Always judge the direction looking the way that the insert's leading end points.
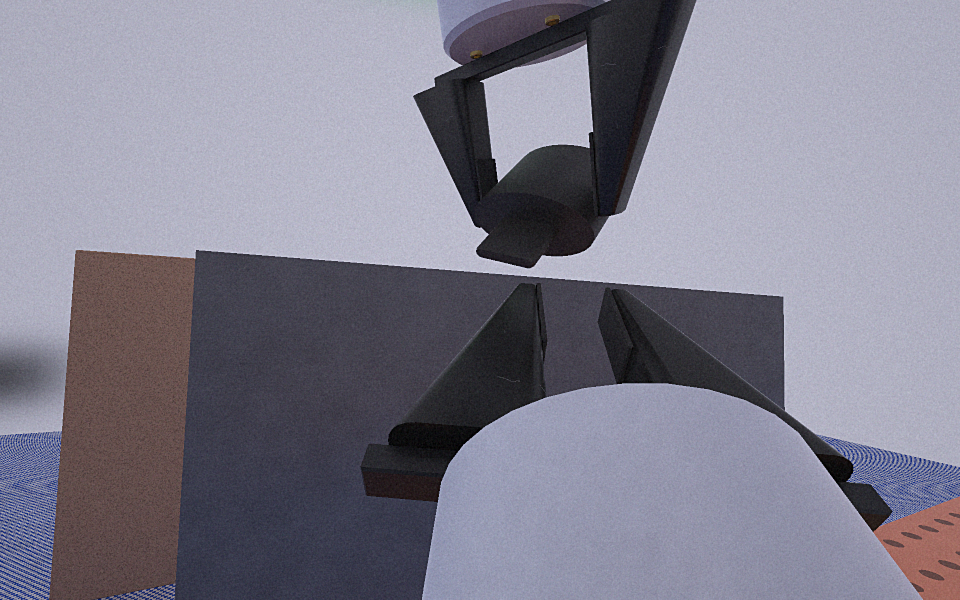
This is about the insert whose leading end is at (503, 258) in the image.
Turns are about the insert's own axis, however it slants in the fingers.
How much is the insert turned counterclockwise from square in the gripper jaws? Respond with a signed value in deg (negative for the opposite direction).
15.9
